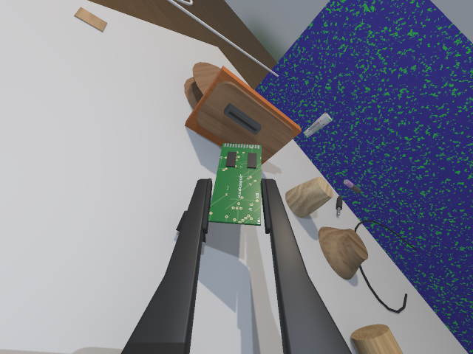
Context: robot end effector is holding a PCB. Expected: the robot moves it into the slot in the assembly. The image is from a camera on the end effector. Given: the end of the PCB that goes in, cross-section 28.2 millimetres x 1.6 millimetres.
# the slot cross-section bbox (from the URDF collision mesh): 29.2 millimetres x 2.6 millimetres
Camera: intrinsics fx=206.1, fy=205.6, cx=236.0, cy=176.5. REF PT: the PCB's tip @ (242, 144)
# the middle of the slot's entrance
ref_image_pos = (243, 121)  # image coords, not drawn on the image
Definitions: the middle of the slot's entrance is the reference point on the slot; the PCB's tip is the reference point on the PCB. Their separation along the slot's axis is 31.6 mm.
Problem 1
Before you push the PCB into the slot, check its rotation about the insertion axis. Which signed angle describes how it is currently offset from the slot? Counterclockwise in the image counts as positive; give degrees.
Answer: +38°
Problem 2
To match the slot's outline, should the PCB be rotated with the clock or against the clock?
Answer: with
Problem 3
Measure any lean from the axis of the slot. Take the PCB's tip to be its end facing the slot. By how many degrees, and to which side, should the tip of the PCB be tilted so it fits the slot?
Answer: 5° to the left
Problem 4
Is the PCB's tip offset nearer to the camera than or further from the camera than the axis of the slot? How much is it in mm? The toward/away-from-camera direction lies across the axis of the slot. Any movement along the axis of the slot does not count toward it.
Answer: nearer, 1.1 mm
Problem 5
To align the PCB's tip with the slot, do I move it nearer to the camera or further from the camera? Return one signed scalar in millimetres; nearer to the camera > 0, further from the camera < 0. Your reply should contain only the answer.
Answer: -1.1
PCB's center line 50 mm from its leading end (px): (236, 201)
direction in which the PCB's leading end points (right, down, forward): [0.08, -0.76, 0.65]
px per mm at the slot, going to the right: 1.2
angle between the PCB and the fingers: 5°
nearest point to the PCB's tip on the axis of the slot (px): (244, 145)
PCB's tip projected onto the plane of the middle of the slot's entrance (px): (241, 120)
